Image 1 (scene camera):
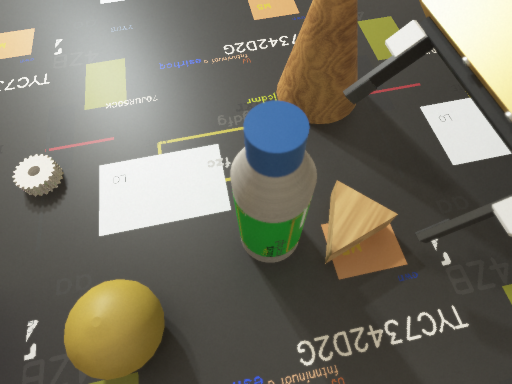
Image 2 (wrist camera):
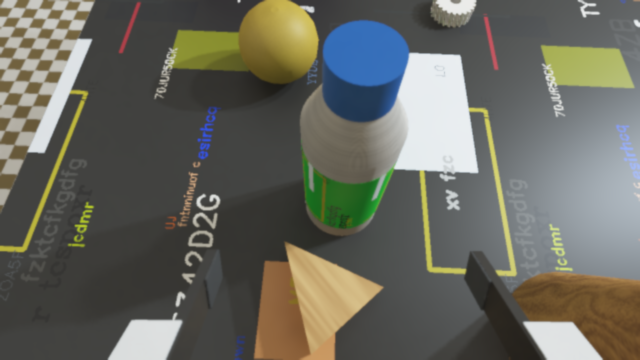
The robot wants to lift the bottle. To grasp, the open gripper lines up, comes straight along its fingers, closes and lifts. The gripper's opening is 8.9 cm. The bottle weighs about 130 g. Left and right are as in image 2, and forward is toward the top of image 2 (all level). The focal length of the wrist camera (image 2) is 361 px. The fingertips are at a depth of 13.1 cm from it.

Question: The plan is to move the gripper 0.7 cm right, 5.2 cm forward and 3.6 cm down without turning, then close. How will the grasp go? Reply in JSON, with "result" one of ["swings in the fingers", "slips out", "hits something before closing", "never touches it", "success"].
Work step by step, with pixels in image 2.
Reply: Open fingertips: [263, 177] and [436, 178]
Their height above the table: 5.3 cm
Way in: clear.
The fingers overlap it by 2.5 cm from their tips.
Width at the pads: 4.4 cm
Once gripped, the pads press on it about 10° from head-on.
Weight: about 130 g
Center of mass: [347, 160]
The pads can hold that.
Answer: {"result": "success"}
